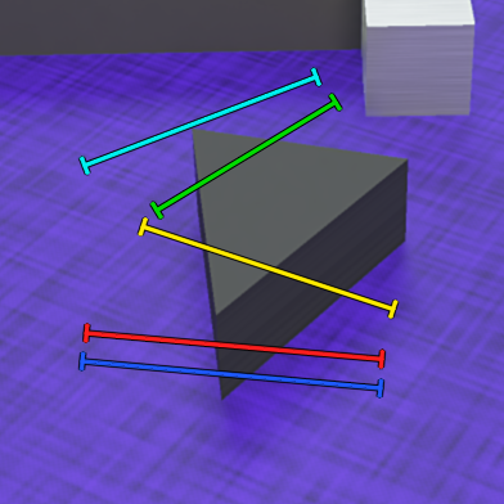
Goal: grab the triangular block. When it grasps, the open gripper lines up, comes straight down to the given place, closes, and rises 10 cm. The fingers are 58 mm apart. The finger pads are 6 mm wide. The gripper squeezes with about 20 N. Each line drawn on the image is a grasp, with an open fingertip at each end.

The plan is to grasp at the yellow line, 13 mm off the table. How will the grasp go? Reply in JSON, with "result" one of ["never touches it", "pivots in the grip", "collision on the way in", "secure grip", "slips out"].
{"result": "secure grip"}
